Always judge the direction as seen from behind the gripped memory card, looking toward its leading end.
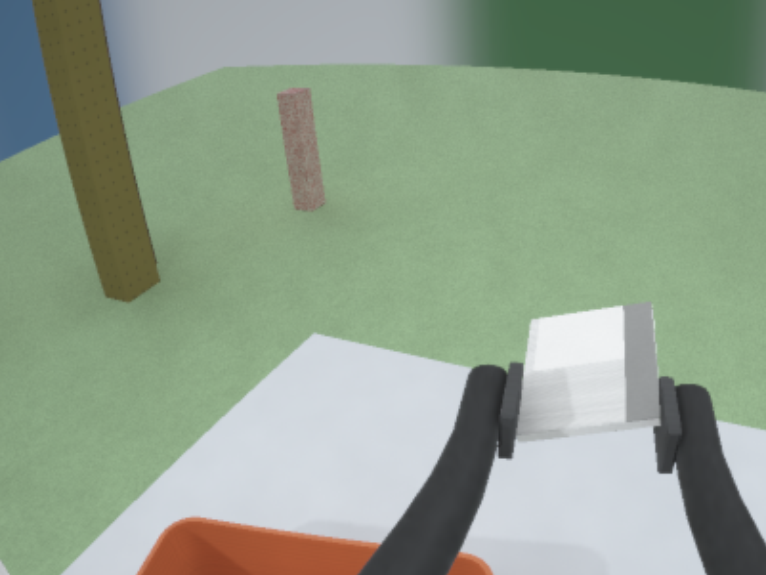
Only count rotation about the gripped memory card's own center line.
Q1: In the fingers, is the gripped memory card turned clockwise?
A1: no
